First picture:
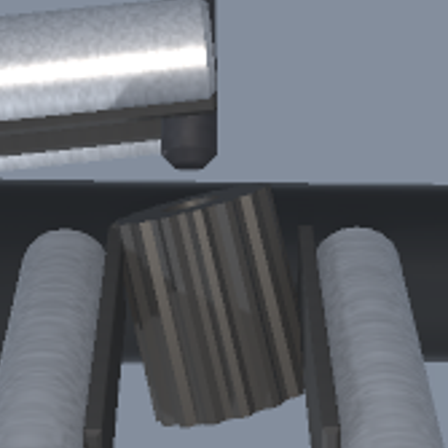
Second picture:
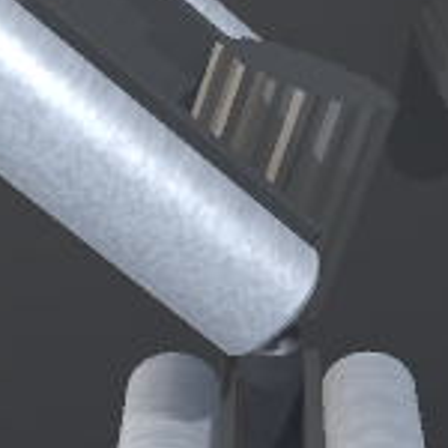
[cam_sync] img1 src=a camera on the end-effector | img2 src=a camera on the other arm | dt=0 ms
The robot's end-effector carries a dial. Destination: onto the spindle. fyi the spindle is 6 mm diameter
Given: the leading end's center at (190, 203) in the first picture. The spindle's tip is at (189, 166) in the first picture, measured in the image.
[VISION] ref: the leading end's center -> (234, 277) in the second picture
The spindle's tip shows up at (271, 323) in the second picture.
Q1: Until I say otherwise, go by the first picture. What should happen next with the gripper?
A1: Swing the dial's tail end 14° left and 20° to the near side, pivoting on its leading end. Shift the dial 3.2 mm to the far side. Then slide it straight on.
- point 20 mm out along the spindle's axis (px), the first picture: (189, 367)
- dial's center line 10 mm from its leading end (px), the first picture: (214, 303)
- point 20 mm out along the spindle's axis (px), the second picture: (270, 124)
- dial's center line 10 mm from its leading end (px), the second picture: (272, 172)
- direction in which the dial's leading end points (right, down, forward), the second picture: [-0.33, 0.93, 0.15]
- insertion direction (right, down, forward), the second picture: [0.00, 0.92, 0.40]
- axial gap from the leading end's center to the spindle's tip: 4.8 mm
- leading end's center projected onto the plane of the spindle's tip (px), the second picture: (235, 322)
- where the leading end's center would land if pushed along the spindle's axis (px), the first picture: (190, 157)
